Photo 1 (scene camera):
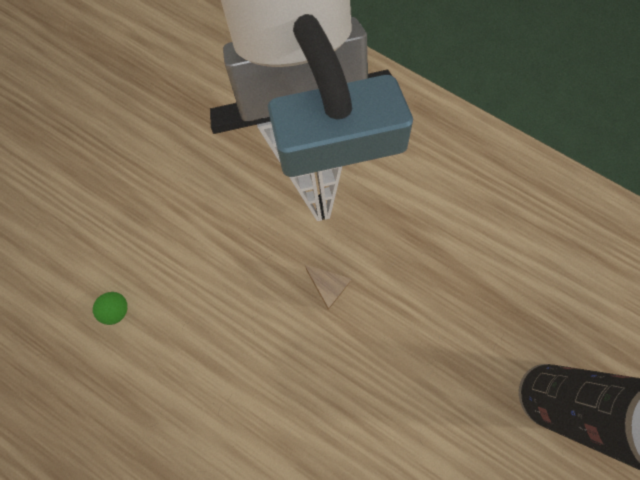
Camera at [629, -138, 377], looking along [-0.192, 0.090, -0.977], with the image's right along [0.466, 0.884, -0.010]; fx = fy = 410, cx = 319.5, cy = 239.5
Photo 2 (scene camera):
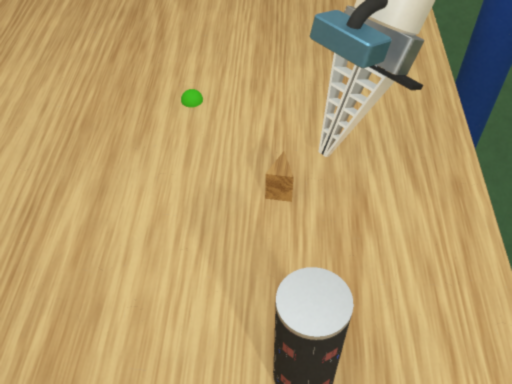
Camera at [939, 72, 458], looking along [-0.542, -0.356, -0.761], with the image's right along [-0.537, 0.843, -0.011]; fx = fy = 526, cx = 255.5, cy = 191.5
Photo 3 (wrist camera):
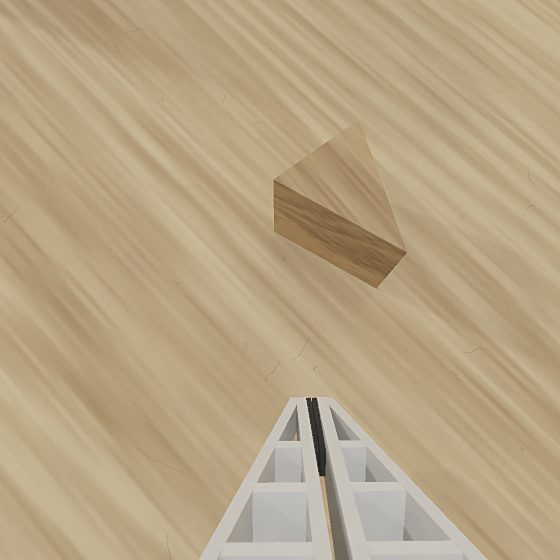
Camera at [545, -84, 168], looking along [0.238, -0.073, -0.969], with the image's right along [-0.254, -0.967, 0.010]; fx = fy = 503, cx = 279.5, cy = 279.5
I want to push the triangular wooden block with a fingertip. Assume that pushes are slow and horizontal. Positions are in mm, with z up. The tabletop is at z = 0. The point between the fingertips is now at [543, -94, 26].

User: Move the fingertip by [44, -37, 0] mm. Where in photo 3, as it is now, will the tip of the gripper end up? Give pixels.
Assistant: [389, 228]

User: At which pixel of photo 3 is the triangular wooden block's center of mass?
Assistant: [336, 211]

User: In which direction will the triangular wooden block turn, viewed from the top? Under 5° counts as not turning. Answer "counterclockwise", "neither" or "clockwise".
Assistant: counterclockwise

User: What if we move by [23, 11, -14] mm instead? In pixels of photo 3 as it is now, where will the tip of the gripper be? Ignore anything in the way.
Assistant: [253, 343]
